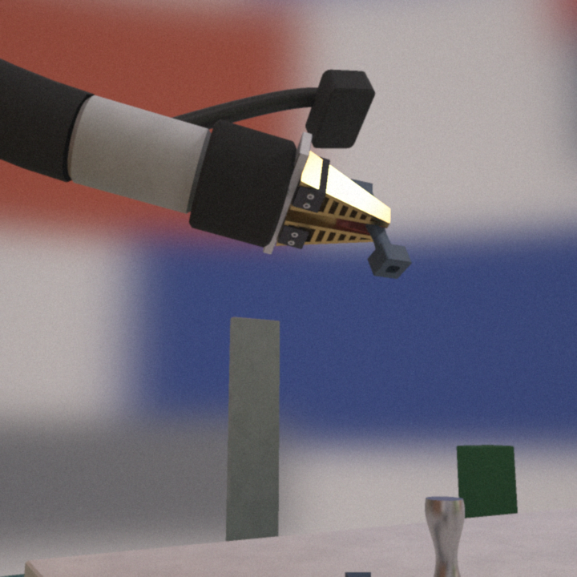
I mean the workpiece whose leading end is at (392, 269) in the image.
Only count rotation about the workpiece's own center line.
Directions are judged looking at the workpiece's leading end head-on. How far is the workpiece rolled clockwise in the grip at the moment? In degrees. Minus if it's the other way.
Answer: 12
